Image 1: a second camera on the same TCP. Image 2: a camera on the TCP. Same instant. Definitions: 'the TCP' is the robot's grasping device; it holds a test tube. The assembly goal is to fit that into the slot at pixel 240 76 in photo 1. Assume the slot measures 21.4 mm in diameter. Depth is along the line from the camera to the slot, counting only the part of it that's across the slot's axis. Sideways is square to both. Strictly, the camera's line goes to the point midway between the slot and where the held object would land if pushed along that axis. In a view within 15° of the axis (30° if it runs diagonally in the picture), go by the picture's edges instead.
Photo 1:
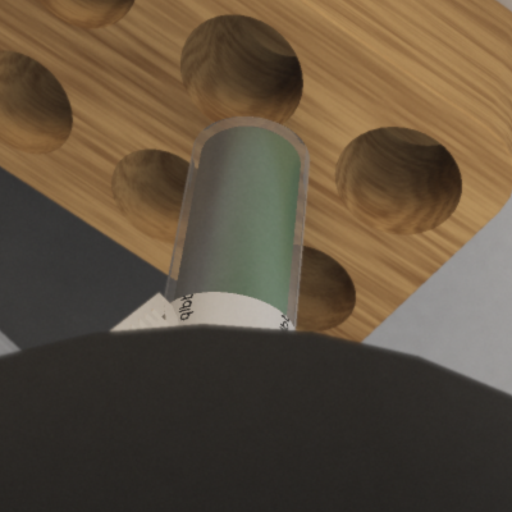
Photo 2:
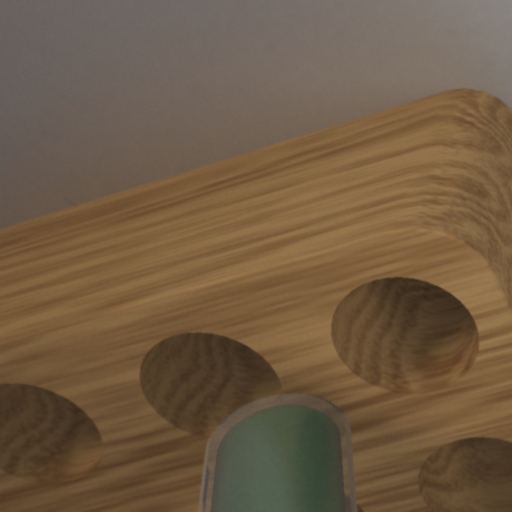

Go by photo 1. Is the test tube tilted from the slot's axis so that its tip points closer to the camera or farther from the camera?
closer
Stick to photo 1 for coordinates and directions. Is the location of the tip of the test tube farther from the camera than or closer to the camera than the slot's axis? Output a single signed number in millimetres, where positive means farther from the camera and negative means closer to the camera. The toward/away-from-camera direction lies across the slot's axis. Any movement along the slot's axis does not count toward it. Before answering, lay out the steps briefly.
Photo 1: tip at (251, 154), slot at (240, 76)
Photo 2: tip at (280, 439), slot at (211, 388)
Let g be the gap along the axis, d the offset away from photo 1's camera, and s the offset to the right in photo 1
s ≈ 8.5 mm
In photo 1 it looks 9.4 mm out along the axis: 0.53 g + 0.85 d - 0.05 s = 9.4
In photo 2 it looks 2.4 mm out along the axis: 0.77 g + 0.39 d - 0.5 s = 2.4
Solving: g = 4.1 mm, d = 9.0 mm
So: 9.0
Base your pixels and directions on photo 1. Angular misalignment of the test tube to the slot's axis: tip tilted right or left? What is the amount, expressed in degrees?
17 deg left
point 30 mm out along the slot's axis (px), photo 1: (174, 171)
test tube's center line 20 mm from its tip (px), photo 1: (238, 249)
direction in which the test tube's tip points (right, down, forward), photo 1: [0.12, -0.81, 0.58]
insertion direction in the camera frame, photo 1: [0.32, -0.59, 0.74]
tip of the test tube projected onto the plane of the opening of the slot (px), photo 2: (290, 417)
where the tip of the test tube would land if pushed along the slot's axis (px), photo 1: (258, 142)
